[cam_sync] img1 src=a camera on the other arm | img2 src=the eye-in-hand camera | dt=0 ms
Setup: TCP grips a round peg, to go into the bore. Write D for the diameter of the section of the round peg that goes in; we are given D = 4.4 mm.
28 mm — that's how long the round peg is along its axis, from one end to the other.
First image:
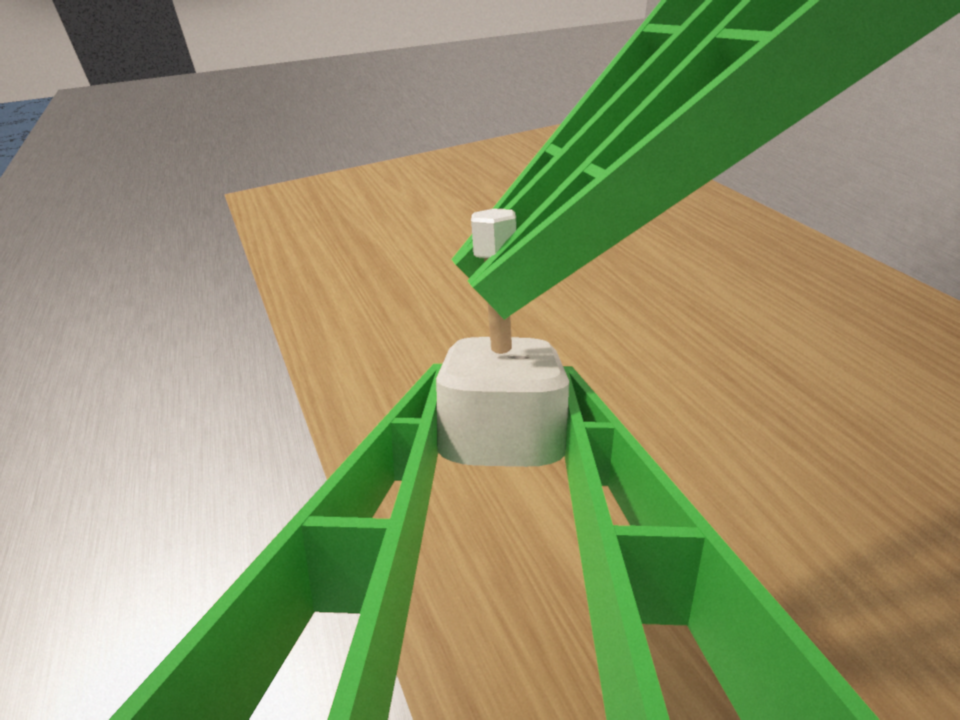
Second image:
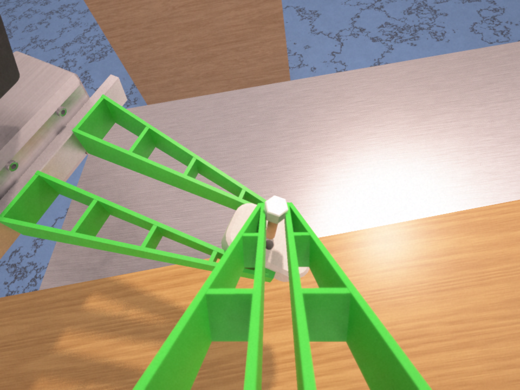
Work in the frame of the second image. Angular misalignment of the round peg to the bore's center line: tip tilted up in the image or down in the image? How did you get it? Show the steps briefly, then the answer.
Tip at (270, 235)
20 mm back along its center line: (274, 215)
If it were straight, that would be at (284, 222)
The difference has a component of 7.4 px up in the image
At about 2.39 px/mm, that's 7.4 / 2.39 = 3.1 mm
Its rear end leans asin(3.1 / 20) = 9° that way, so its tip points down in the image
Answer: down
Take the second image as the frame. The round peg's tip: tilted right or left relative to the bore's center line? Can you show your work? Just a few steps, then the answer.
Tip at (270, 235)
20 mm back along its center line: (274, 215)
If it were straight, that would be at (284, 222)
The difference has a component of 9.4 px left
At about 2.39 px/mm, that's 9.4 / 2.39 = 3.9 mm
Its rear end leans asin(3.9 / 20) = 11° that way, so its tip points right
Answer: right
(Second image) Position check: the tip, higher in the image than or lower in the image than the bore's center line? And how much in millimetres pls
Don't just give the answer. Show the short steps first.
Tip at (270, 235), bore at (269, 244)
Gap along the axis ≈ 1.7 mm
Pushed straight in, it lands at (269, 236)
Its miss has a component of 8.3 px up in the image
Scale that way ≈ 2.14 px/mm
Offset = 8.3 / 2.14 = 3.9 mm
Answer: higher, 3.9 mm
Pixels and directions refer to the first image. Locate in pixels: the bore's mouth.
(518, 356)
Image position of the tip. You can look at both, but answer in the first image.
(501, 350)
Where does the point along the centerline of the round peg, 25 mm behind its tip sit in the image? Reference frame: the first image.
(494, 231)
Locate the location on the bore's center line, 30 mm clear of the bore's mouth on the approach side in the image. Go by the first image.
(522, 209)
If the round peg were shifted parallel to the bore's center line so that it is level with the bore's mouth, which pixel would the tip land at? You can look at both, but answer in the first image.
(501, 357)
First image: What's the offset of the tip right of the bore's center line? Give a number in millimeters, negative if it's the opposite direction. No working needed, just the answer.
-3.6
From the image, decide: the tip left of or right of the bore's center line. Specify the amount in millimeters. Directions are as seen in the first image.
left, 3.6 mm
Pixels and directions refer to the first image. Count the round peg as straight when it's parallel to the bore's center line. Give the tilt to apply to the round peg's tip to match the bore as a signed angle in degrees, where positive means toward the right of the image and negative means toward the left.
-4°
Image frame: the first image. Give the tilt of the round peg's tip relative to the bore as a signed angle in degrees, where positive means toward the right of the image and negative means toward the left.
+4°
